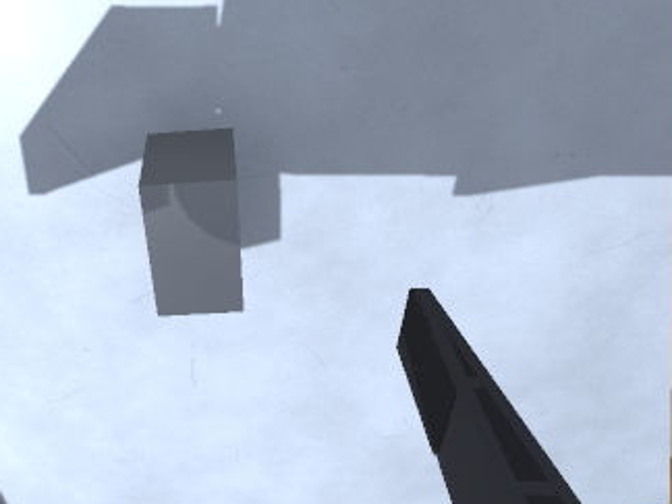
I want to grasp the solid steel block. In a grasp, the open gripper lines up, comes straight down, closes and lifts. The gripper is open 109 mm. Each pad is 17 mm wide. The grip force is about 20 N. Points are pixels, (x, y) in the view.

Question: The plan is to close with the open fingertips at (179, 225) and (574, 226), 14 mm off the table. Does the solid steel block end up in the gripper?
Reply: No
